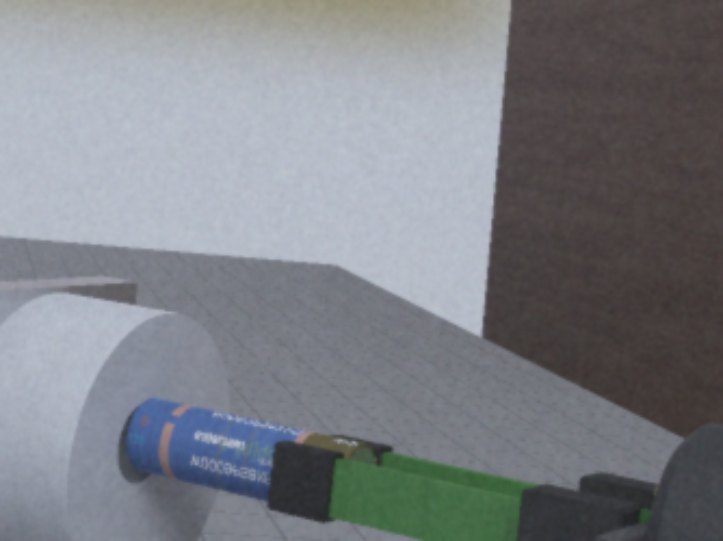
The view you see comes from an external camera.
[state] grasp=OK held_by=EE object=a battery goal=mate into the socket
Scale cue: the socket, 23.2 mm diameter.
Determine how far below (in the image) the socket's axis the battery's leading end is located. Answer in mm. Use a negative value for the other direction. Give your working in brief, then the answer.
Leading end at [146, 433], socket at [141, 443]
Gap along the axis ≈ 0.2 mm
Pushed straight in, it lands at [146, 433]
Its miss has a component of 10.2 px up in the image
Scale that way ≈ 3.55 px/mm
Offset = 10.2 / 3.55 = 2.9 mm
Answer: -2.9

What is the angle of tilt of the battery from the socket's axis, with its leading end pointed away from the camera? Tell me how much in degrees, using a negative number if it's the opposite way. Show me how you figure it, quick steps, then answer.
Leading end at [146, 433]
30 mm back along its center line: [233, 454]
If it were straight, that would be at [233, 454]
The difference has a component of 0.0 px closer to the camera
At about 1.81 px/mm, that's 0.0 / 1.81 = 0.0 mm
Its back end leans asin(0.0 / 30) = 0° that way
Answer: 0

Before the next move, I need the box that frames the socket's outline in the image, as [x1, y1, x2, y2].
[117, 402, 164, 483]

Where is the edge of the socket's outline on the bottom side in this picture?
[132, 483]

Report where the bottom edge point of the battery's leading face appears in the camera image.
[138, 470]

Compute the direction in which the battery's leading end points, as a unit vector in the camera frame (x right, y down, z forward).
[-0.84, -0.05, 0.55]

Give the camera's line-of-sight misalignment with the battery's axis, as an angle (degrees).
56
